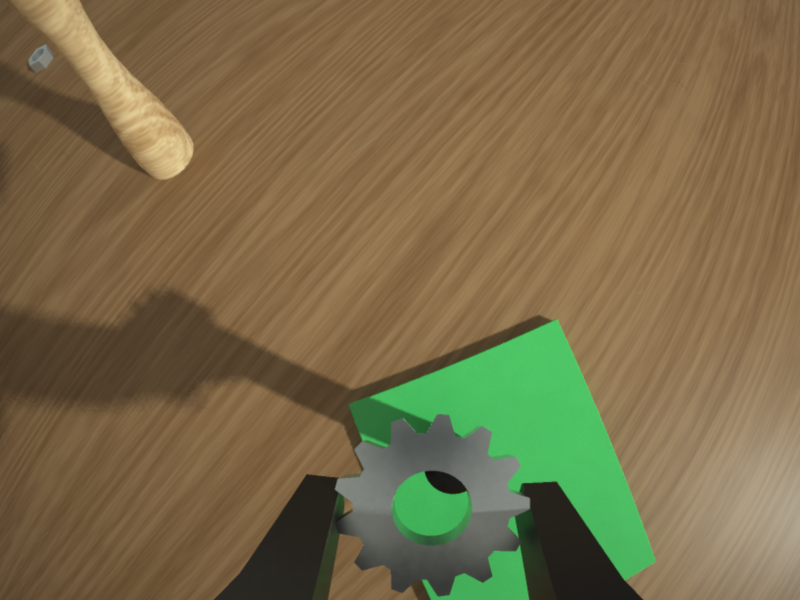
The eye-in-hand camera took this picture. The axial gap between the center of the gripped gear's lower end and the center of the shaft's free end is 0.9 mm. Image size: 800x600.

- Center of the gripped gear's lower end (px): x=431, y=501
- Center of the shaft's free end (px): x=454, y=467
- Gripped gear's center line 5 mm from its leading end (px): x=431, y=506
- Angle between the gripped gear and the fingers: 37 degrees
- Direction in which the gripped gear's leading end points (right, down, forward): [0.03, 0.39, 0.92]
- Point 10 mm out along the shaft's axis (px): x=459, y=474
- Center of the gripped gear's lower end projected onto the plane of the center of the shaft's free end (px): x=431, y=500
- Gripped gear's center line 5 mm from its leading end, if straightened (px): x=432, y=507

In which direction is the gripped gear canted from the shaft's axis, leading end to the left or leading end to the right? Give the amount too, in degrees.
1 degree right

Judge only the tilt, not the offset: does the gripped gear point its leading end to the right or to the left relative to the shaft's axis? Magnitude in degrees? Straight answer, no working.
1 degree right

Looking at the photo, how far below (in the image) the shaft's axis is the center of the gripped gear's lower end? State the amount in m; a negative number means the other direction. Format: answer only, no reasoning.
0.0069

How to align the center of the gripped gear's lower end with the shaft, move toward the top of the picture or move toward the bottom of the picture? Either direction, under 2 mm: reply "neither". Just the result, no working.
Up

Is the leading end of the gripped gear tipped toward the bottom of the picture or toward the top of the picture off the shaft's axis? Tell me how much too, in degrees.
2 degrees down

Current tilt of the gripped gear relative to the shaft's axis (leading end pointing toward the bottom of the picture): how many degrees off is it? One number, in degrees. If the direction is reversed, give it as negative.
2

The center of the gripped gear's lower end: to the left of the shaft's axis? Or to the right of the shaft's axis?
Left

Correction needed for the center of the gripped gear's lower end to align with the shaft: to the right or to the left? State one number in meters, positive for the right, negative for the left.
0.0046
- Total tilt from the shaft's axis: 2 degrees
